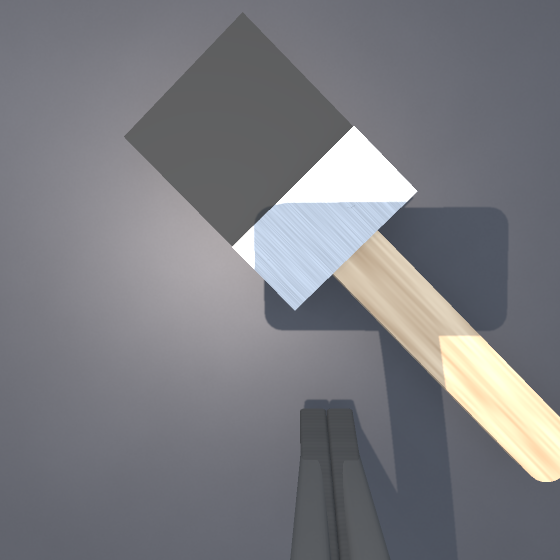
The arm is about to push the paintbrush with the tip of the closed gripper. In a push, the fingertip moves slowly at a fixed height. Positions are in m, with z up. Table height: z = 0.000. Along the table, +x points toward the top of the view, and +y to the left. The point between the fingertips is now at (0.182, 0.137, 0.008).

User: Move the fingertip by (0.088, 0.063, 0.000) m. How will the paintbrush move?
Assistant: It slides along with almost no turn.

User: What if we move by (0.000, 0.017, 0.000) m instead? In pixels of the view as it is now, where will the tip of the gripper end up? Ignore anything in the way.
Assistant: (271, 416)
